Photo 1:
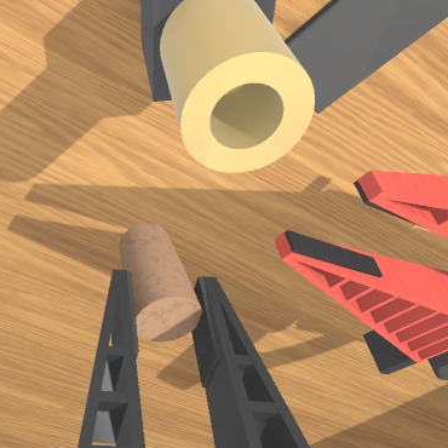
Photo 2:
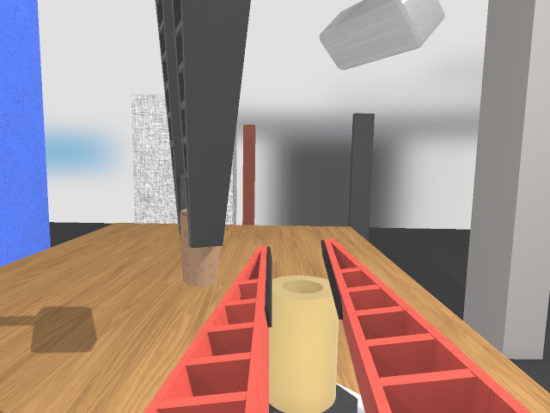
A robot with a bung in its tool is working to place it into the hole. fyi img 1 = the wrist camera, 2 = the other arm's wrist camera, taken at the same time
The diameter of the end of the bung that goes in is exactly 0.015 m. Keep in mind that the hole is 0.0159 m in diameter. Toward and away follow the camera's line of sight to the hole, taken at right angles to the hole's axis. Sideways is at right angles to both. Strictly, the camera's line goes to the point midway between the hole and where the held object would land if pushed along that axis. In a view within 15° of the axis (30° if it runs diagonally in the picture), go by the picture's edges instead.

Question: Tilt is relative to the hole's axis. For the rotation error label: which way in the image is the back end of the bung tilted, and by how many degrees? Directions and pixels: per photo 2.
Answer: Right, 2.4°
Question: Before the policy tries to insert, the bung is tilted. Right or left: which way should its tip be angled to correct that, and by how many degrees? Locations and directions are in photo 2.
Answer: Right, 2.4 degrees
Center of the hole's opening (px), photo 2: [302, 286]
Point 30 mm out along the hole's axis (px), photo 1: [283, 197]
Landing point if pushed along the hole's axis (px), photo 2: [200, 284]
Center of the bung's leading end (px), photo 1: [143, 242]
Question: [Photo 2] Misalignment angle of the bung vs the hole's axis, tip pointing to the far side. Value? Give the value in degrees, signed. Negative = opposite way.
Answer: 7.1
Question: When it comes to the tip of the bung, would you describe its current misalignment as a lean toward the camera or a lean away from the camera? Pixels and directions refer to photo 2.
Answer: Away
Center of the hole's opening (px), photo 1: [246, 117]
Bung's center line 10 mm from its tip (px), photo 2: [200, 255]
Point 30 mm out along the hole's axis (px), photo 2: [304, 210]
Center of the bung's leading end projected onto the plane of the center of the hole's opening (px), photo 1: [142, 237]
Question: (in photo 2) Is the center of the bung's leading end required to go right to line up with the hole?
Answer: Yes
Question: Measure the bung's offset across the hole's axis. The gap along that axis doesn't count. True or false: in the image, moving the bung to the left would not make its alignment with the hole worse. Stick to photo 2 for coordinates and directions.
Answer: False
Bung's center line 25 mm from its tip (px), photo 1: [166, 313]
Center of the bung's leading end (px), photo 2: [200, 279]
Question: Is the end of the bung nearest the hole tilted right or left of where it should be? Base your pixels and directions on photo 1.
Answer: left
